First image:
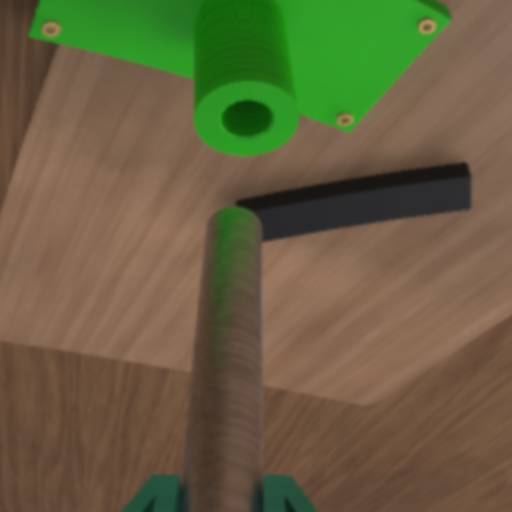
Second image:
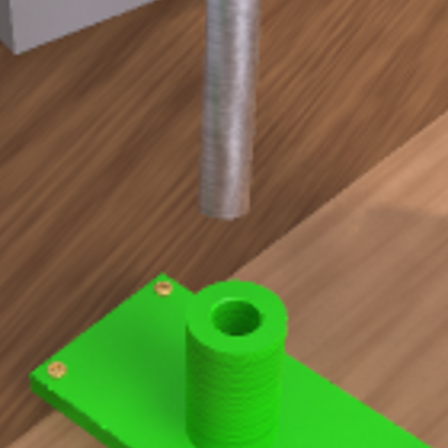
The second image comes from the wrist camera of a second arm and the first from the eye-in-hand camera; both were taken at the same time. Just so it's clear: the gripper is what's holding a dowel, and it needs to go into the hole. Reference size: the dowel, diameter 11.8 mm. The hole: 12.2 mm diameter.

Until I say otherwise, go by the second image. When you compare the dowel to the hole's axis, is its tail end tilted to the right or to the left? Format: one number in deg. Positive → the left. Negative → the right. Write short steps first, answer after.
Leading end at (222, 208)
30 mm back along its center line: (229, 80)
If it were straight, that would be at (226, 102)
The difference has a component of 2.4 px to the right
At about 4.66 px/mm, that's 2.4 / 4.66 = 0.5 mm
Its tail end leans asin(0.5 / 30) = 1° that way, so its leading end points to the left
Answer: -1

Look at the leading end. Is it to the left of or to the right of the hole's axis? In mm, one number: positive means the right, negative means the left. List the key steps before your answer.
Leading end at (222, 208), hole at (236, 316)
Gap along the axis ≈ 34.7 mm
Pushed straight in, it lands at (219, 314)
Its miss has a component of 17.4 px to the left
Scale that way ≈ 4.06 px/mm
Offset = 17.4 / 4.06 = 4.3 mm
Answer: -4.3

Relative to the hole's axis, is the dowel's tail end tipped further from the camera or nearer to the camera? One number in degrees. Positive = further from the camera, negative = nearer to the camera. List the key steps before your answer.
If it were straight, the dowel would be seen about 48° from end-on
It's seen about 67° from end-on
Its tail end leans 67 - 48 = 19° further from the camera, so its leading end points nearer to the camera
Answer: 19
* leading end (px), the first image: (233, 230)
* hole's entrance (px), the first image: (246, 120)
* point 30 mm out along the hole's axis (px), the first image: (253, 211)
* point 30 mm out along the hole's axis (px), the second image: (240, 225)
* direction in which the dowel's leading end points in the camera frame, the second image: [-0.03, 0.87, 0.50]
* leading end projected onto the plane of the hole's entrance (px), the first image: (228, 122)
